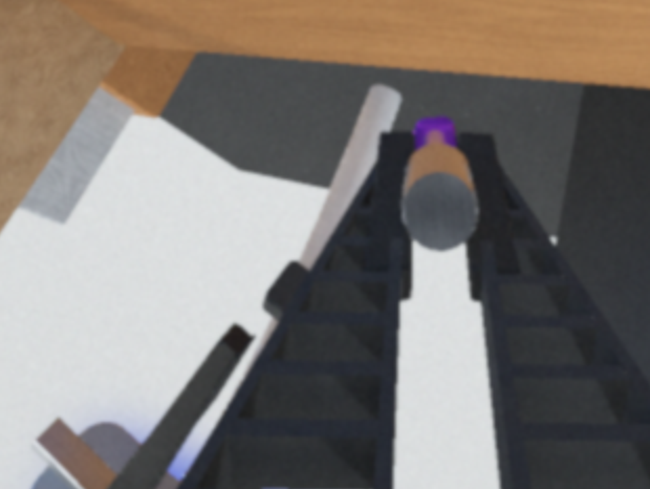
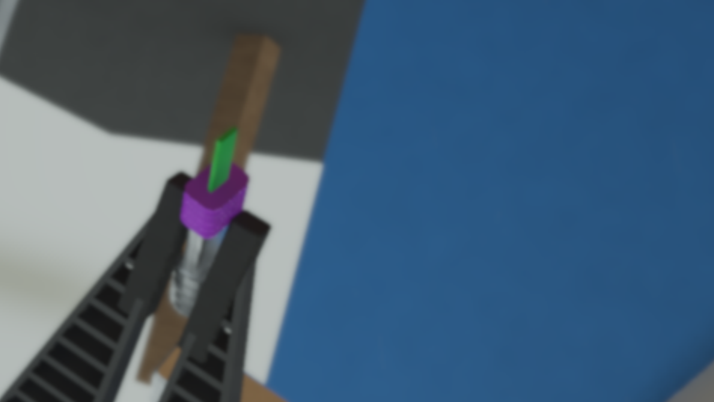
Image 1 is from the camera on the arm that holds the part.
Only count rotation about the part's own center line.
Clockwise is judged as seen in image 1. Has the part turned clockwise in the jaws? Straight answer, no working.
No
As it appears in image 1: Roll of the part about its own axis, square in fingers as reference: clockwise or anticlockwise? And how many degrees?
Anticlockwise, 7°
